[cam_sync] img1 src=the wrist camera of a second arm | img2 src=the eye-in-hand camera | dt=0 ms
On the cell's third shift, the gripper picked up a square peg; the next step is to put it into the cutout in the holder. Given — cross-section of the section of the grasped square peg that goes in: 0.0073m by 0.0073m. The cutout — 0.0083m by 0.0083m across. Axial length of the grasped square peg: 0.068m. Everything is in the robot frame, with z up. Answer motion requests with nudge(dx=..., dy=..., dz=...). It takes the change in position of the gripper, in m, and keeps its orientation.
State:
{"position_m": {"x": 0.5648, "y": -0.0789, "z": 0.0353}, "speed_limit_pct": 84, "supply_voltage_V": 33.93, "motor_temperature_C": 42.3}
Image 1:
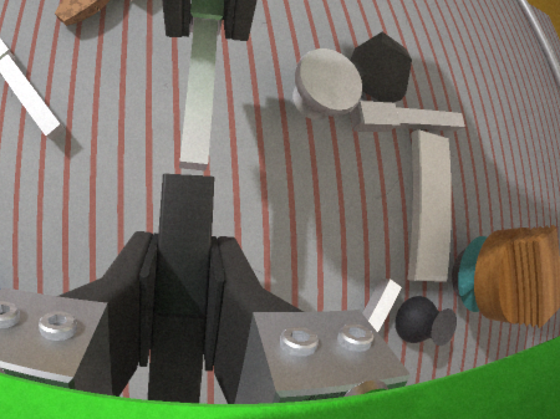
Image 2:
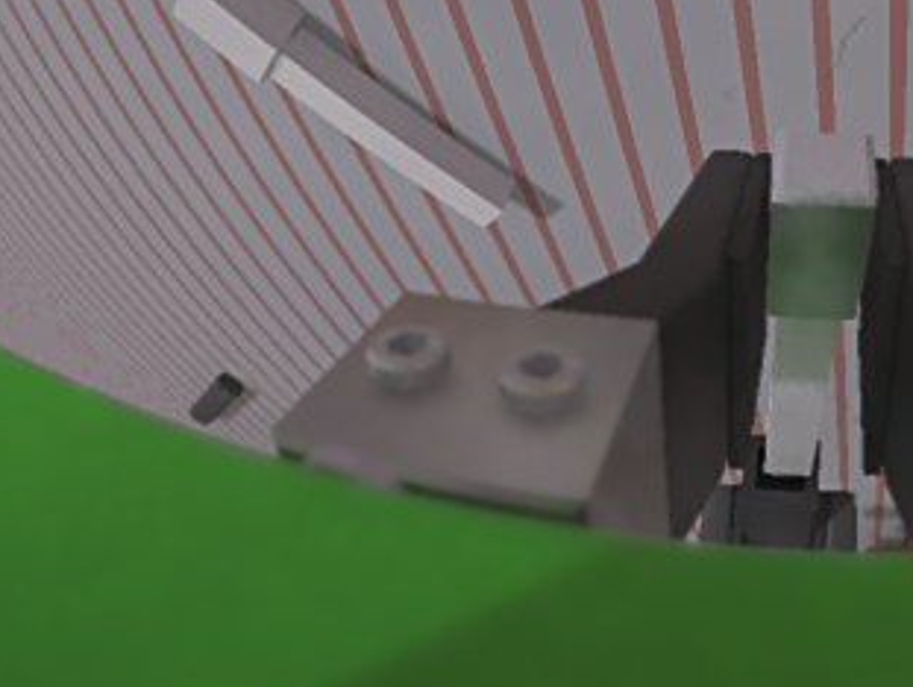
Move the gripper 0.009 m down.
nudge(dx=0.0000, dy=0.0000, dz=-0.0090)
